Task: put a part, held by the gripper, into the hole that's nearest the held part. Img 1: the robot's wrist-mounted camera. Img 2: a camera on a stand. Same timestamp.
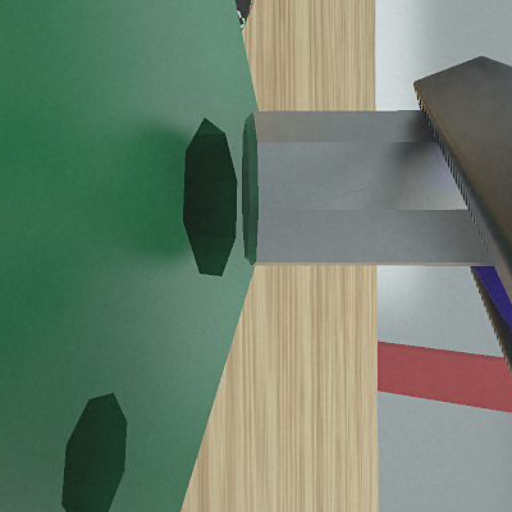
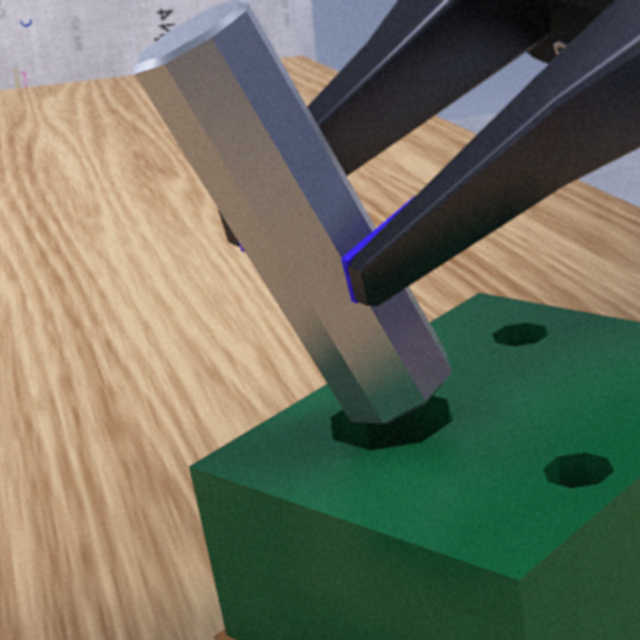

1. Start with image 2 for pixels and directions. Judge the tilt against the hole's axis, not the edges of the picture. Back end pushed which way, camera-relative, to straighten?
Away from the camera.
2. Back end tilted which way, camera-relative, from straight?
Toward the camera.
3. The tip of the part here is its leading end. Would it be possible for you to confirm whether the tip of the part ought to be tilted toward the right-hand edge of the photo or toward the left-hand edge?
It ought to be tilted toward the left-hand edge.
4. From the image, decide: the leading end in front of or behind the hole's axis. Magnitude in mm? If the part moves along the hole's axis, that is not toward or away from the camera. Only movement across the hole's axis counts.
1 mm in front
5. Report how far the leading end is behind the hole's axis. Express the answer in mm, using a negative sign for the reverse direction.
-1
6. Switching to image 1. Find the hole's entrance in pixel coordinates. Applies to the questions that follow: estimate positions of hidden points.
(213, 198)
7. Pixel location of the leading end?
(245, 189)
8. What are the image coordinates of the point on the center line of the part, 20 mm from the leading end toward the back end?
(369, 189)
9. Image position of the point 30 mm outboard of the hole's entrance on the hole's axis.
(398, 193)
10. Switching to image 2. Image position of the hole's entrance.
(390, 418)
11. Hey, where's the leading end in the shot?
(401, 390)
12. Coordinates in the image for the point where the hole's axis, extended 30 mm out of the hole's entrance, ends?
(371, 288)
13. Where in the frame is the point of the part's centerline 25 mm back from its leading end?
(344, 295)
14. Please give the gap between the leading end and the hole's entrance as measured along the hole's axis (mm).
7
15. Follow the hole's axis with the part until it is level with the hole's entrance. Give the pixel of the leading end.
(405, 418)
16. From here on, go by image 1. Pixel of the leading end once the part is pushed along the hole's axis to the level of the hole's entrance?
(207, 191)
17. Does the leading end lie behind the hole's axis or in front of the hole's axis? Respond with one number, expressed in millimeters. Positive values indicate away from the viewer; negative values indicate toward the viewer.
-3
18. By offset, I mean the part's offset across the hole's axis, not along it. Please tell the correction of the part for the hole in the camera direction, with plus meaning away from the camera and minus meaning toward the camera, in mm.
+3 mm
